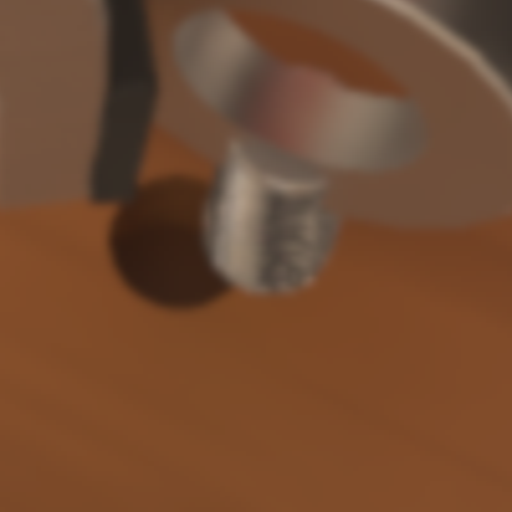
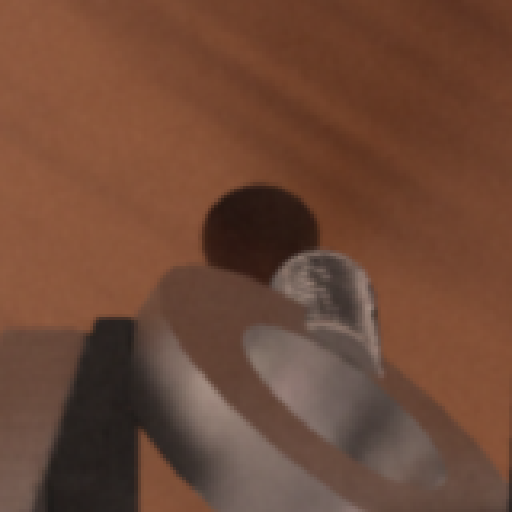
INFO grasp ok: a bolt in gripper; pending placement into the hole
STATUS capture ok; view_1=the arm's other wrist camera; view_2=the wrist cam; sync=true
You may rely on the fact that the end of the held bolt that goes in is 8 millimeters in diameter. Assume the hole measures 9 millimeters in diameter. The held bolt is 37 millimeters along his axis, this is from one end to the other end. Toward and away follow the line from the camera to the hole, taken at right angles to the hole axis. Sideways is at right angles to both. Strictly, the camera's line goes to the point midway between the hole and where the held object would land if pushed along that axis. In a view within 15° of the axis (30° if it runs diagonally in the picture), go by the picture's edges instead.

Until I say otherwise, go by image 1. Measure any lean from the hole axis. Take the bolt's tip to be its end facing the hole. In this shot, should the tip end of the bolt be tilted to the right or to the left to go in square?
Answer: It should be tilted to the left.
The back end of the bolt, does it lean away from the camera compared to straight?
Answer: Yes
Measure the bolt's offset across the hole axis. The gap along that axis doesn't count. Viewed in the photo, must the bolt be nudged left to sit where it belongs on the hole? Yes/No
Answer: Yes
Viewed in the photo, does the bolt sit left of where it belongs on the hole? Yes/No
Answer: No
